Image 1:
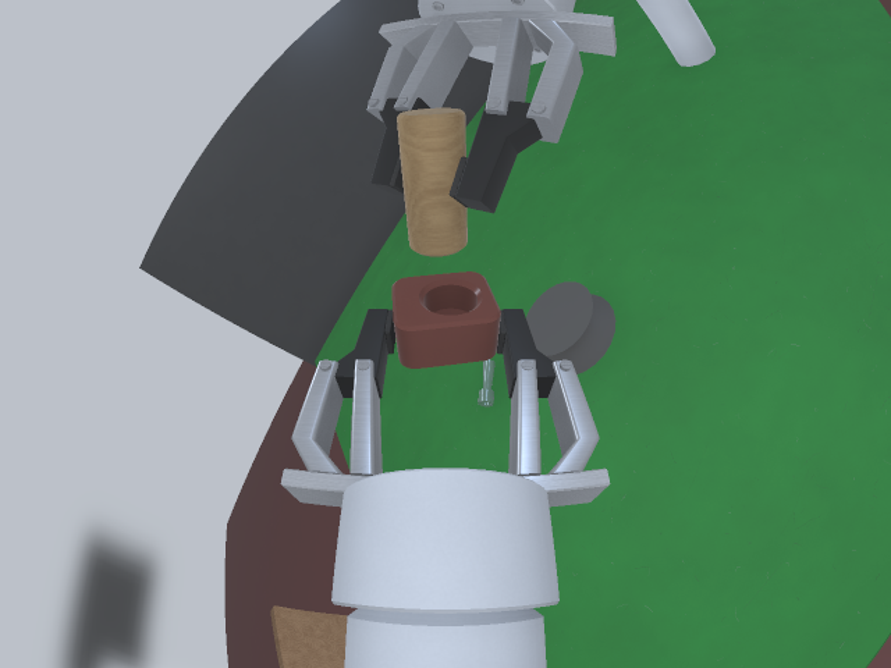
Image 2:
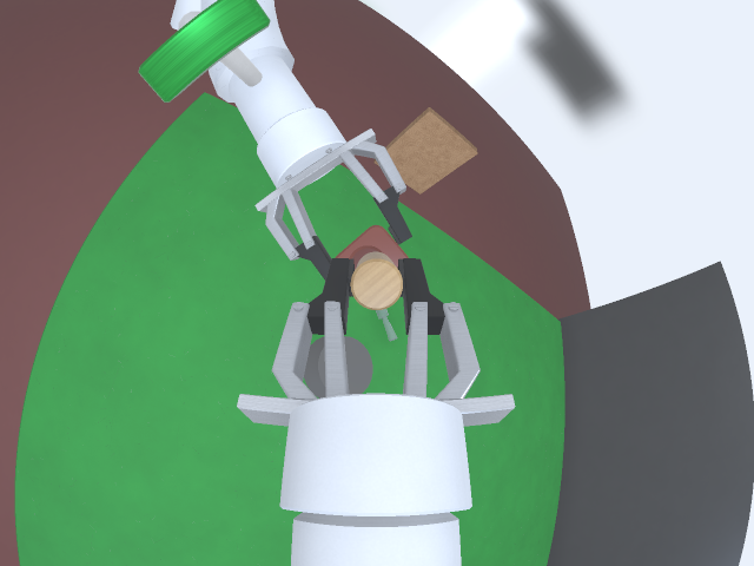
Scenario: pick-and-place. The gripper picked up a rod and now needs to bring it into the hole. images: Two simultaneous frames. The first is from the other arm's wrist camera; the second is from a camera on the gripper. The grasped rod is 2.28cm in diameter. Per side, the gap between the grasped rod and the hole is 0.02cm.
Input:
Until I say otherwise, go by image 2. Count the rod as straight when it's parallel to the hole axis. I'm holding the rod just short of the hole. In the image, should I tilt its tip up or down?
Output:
Up

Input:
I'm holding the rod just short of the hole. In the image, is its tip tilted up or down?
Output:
Down

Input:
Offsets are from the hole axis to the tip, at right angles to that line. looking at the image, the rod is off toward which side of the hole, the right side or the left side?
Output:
the right side

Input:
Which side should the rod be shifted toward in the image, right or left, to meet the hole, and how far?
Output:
Left, 5.4 mm

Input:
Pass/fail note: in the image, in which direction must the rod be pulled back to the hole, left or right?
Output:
Left
